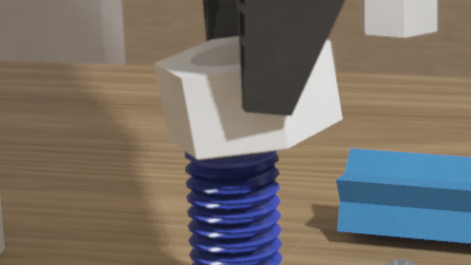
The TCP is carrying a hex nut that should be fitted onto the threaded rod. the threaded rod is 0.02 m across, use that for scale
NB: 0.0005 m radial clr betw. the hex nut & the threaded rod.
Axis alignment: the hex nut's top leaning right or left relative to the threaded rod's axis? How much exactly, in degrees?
7° left
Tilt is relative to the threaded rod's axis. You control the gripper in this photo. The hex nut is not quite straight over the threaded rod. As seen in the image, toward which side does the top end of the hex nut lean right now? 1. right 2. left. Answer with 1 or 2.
2
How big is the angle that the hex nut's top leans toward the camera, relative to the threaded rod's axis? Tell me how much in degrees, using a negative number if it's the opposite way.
-1
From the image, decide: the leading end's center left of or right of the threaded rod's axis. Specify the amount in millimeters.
5.1 mm right
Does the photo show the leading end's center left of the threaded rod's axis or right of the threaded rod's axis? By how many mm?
5.1 mm right
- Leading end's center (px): [254, 130]
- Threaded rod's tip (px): [231, 147]
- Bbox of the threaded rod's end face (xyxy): [187, 134, 274, 161]
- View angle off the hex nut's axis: 74°
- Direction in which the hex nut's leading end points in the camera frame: [0.16, 0.96, 0.24]
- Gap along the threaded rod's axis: 3.6 mm
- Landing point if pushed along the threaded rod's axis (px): [255, 147]
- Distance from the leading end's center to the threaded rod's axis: 5.1 mm
